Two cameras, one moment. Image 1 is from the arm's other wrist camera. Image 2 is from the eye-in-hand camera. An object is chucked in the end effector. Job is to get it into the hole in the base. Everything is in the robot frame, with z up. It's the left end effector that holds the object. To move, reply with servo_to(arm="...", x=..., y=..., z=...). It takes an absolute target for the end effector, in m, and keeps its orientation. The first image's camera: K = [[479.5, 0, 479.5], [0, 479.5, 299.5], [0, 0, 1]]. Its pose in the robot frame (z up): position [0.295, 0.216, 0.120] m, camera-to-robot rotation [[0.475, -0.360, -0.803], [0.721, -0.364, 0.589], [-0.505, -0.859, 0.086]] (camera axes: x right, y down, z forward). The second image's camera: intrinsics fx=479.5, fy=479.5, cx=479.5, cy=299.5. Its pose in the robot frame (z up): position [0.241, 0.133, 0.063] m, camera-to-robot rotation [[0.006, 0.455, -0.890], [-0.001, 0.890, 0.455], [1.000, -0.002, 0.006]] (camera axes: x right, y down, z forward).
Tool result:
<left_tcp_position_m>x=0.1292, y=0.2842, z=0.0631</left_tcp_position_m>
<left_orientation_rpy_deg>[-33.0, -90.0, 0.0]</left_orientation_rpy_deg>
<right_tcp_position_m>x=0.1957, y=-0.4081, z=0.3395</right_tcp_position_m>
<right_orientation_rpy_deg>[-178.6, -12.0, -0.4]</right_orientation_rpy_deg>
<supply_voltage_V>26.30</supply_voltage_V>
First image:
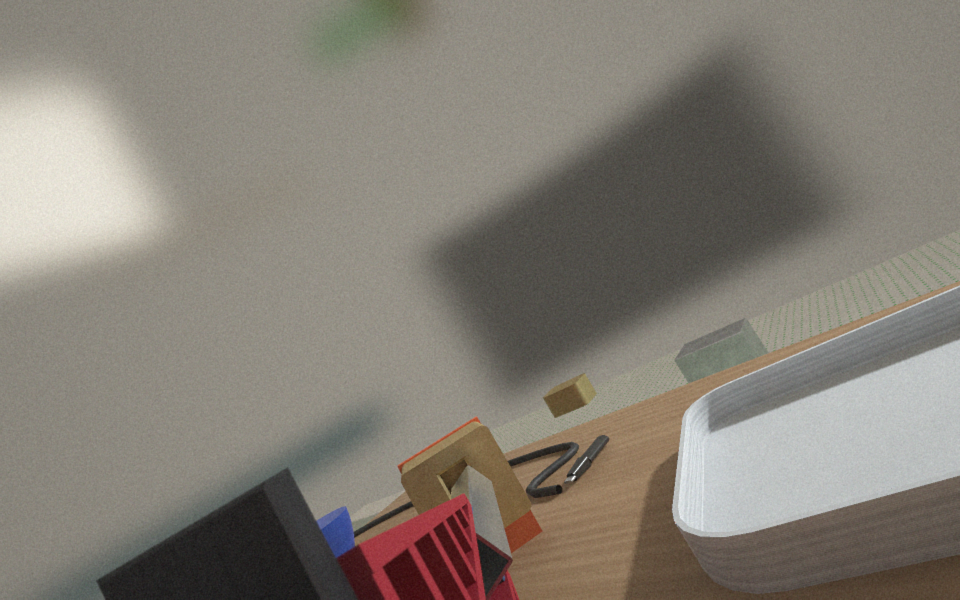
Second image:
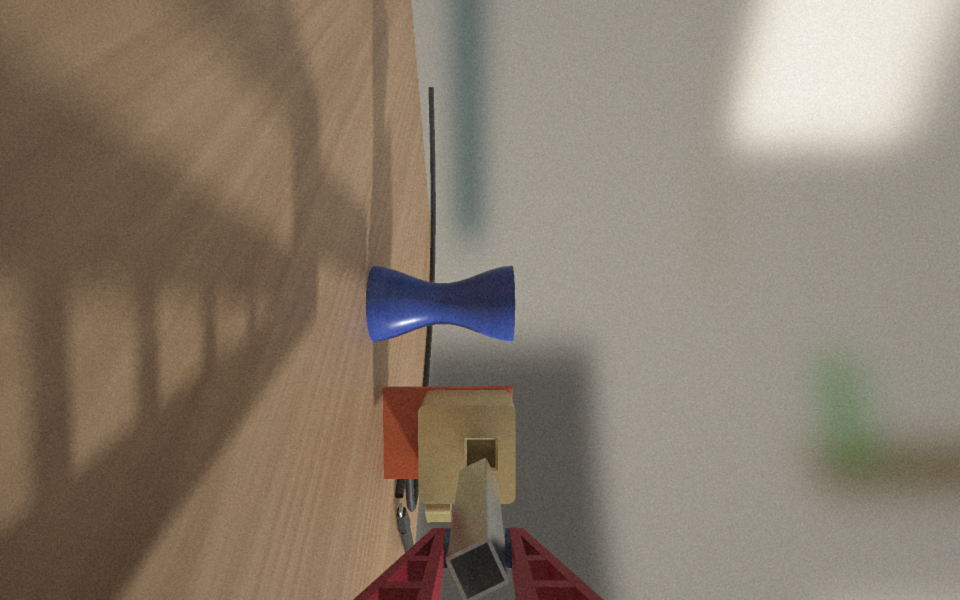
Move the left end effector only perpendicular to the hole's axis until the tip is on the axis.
servo_to(arm="left", x=0.1277, y=0.2808, z=0.0644)
